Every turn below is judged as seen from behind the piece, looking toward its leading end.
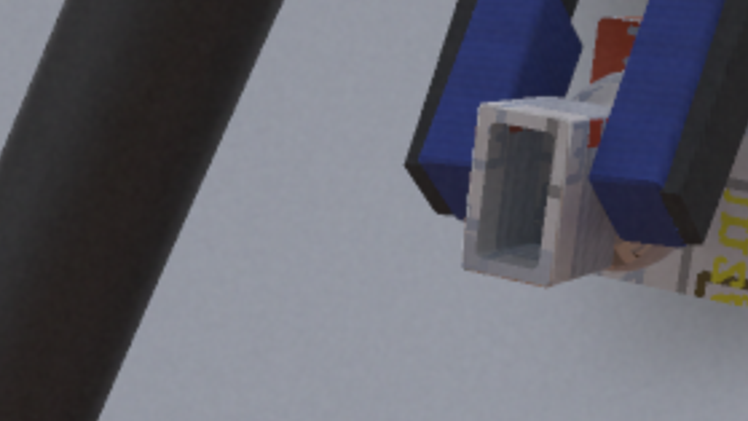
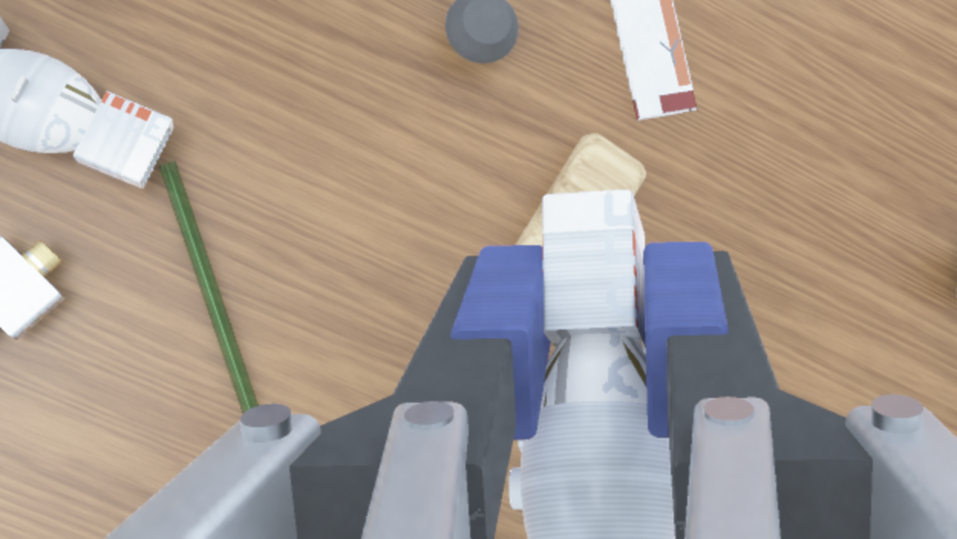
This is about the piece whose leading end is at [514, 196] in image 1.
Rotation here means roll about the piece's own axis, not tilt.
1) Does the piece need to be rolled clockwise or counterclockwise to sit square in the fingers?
Clockwise
